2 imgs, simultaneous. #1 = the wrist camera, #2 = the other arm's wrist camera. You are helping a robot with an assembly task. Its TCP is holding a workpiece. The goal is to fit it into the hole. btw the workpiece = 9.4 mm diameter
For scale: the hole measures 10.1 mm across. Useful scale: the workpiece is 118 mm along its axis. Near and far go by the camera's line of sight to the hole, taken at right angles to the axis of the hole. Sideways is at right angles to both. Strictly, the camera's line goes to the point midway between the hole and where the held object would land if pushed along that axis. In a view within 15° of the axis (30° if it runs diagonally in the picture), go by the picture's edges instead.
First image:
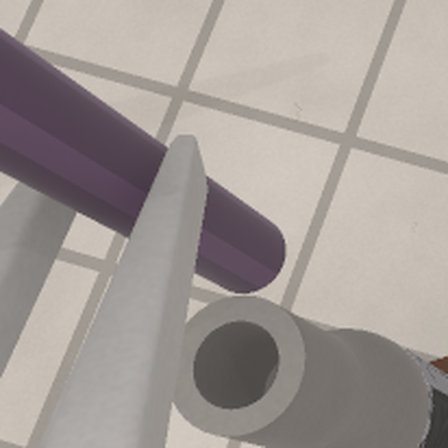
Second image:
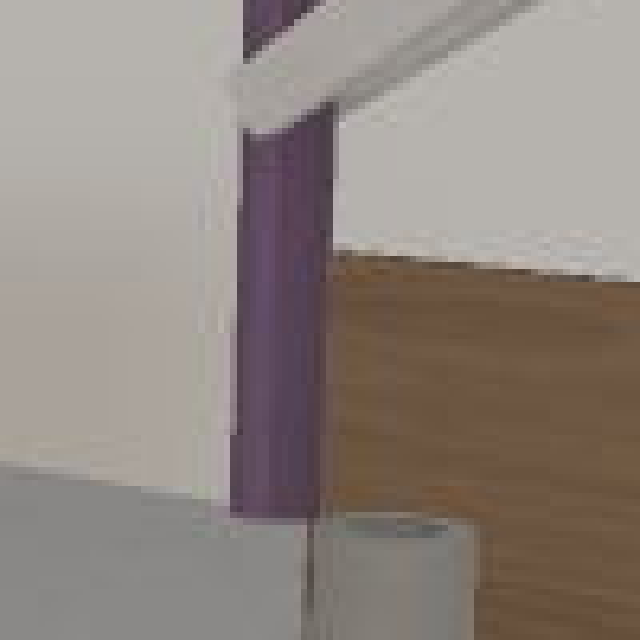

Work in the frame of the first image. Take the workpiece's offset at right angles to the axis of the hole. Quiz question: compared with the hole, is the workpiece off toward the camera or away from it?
Away from it
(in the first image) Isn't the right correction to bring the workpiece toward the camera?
Yes
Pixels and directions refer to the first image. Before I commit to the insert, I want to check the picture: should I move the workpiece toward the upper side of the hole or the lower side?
Move it toward the lower side in the picture.
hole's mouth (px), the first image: [236, 364]
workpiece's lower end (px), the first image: [247, 254]
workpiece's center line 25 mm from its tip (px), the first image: [179, 212]
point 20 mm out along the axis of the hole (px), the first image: [180, 343]
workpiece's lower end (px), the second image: [275, 513]
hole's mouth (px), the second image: [396, 527]
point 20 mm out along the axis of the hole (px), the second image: [405, 326]
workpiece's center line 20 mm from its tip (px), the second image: [282, 314]
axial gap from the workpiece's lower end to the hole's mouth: 0.1 mm
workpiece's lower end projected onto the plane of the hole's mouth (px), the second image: [275, 514]
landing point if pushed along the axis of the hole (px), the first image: [247, 254]
